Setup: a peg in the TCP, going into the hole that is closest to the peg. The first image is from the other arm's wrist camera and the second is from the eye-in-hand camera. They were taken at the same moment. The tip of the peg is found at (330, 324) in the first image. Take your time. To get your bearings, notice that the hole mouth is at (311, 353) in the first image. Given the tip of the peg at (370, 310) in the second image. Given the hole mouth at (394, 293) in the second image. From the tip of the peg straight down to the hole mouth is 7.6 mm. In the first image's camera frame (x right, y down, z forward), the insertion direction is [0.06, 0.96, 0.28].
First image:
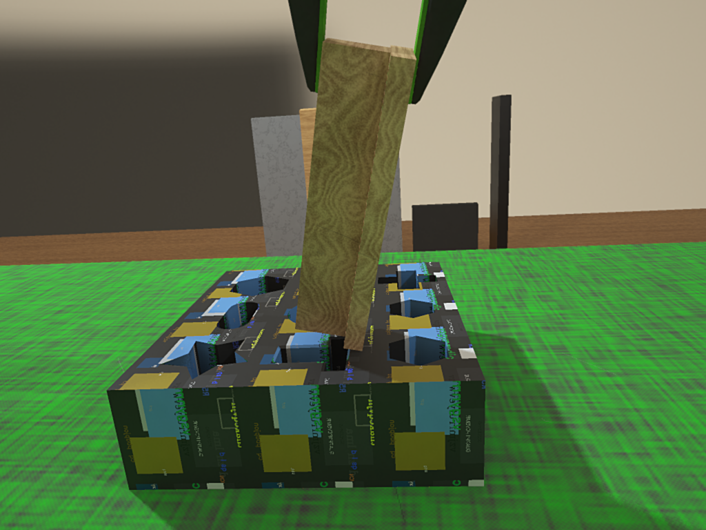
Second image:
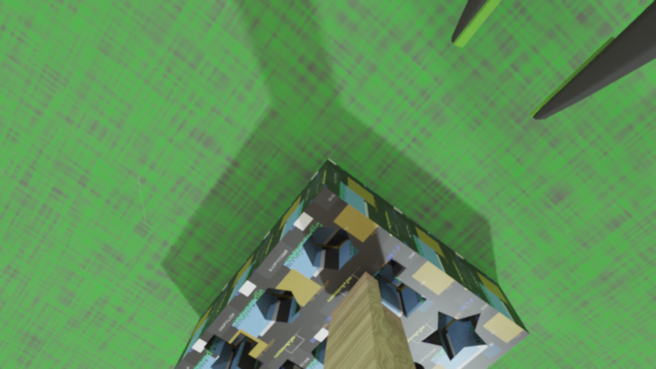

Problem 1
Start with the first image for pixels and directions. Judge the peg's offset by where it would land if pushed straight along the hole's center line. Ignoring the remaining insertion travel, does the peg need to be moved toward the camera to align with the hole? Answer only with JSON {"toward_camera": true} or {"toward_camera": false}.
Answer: {"toward_camera": true}
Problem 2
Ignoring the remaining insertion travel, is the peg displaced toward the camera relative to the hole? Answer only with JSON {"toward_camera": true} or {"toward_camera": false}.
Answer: {"toward_camera": false}
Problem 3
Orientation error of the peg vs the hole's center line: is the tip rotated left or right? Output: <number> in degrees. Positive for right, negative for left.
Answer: -10
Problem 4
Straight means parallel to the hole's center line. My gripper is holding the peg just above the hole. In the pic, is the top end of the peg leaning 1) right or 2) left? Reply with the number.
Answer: 1
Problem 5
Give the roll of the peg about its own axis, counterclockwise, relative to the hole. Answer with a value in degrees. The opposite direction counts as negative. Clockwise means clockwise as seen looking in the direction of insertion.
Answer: 0
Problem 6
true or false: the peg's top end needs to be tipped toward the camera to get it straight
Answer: false
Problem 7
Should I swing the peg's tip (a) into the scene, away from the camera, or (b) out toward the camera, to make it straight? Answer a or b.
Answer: b
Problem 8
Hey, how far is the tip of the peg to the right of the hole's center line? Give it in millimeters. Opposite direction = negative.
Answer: 9.4
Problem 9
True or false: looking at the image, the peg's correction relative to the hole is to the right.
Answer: False
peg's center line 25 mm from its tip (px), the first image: (337, 278)
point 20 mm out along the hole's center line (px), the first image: (307, 310)
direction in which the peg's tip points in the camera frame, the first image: [-0.13, 0.86, 0.50]
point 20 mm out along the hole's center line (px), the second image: (399, 318)
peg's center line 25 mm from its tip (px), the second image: (372, 331)
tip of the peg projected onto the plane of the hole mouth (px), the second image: (369, 301)
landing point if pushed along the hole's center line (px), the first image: (331, 339)
